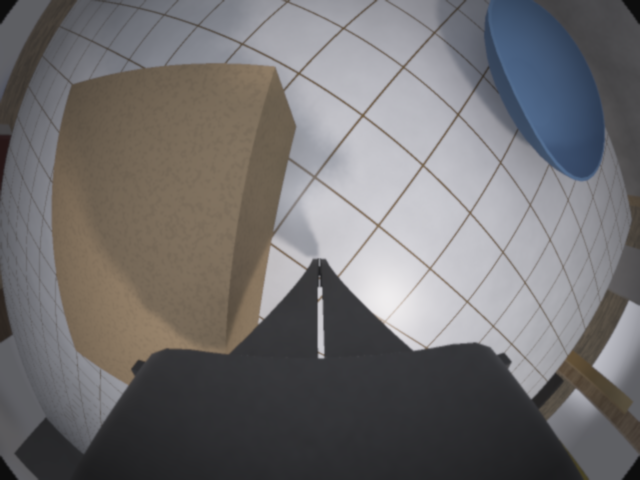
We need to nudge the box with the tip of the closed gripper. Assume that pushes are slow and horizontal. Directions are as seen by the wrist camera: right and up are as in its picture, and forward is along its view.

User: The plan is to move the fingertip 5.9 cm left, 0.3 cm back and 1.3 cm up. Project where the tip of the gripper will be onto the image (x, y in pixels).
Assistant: (232, 244)

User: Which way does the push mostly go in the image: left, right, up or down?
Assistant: left

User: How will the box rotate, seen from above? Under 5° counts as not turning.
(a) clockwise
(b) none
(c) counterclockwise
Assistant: b
